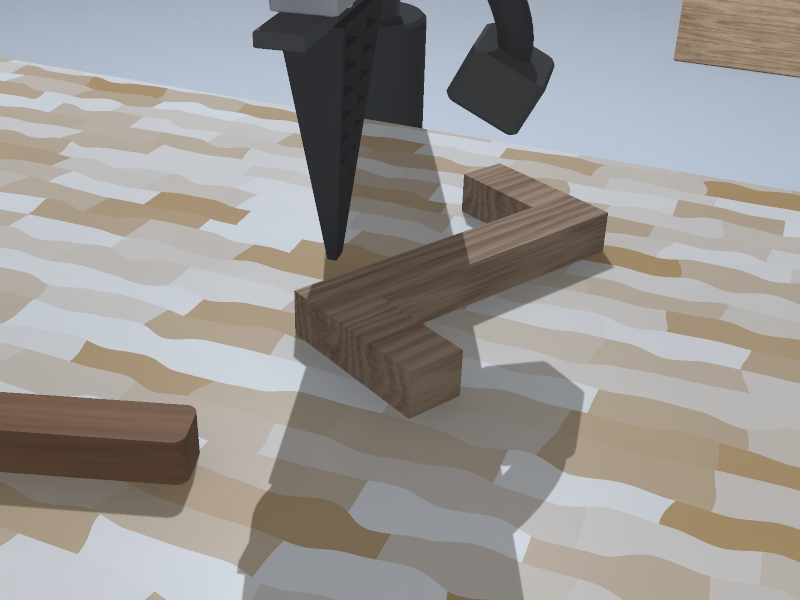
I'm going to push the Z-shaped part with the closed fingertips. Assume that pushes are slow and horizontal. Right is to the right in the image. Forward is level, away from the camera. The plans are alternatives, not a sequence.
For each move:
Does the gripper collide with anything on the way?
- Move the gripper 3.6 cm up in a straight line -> No.
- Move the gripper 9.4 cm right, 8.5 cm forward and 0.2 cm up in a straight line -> Yes.
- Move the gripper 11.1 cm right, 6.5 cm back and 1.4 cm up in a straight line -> Yes.
